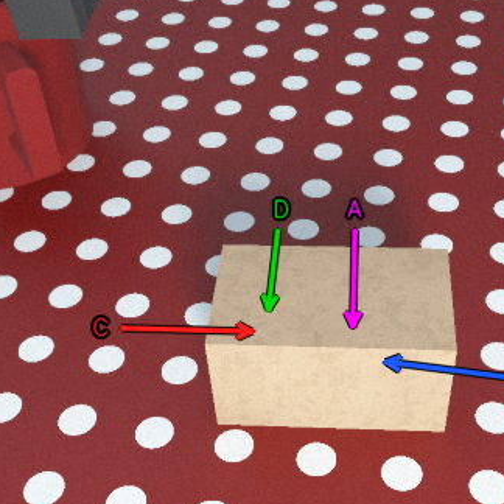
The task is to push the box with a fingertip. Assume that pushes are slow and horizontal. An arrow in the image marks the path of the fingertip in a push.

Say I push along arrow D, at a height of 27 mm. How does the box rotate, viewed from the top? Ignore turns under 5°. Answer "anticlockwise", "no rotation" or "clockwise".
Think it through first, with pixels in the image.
The push goes from [277, 230] to [268, 309].
In the image, it goes mostly down.
The center of mass is at [332, 336]. Projected to the push's height, it's at [332, 321].
The push's line passes left of the center of mass.
Pushing down, left of the center of mass, turns it counterclockwise.
Answer: anticlockwise
